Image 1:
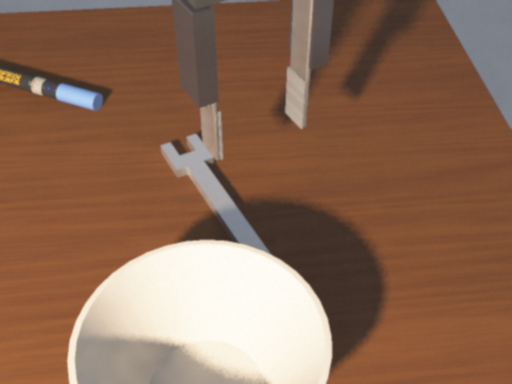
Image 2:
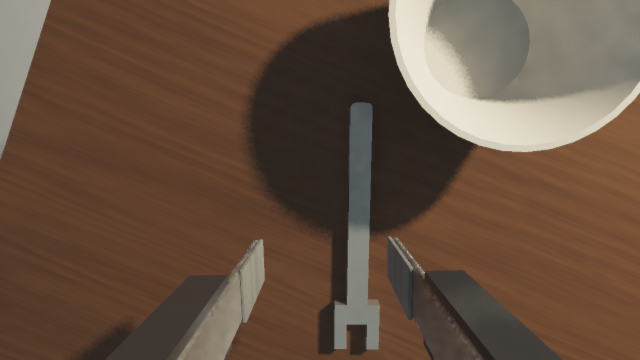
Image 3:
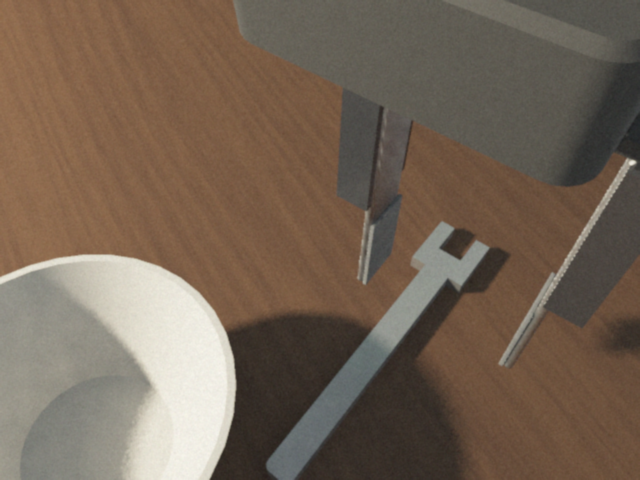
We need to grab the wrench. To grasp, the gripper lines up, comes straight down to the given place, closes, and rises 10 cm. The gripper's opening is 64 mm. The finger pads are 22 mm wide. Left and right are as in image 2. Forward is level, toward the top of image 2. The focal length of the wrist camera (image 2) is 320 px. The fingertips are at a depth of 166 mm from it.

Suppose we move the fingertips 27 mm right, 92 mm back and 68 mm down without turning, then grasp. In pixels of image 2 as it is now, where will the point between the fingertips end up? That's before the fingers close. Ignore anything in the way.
(360, 343)

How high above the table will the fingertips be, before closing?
6 mm

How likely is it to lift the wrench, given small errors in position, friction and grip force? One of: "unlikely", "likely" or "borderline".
likely

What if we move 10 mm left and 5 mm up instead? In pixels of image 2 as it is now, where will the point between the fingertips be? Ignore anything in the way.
(305, 261)

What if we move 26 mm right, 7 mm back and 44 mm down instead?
(364, 244)
